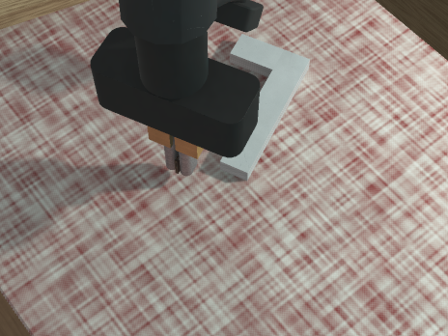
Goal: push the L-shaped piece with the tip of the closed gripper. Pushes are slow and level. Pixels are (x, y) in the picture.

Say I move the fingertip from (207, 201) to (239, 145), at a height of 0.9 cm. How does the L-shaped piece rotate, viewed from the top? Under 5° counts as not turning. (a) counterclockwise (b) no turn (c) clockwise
b
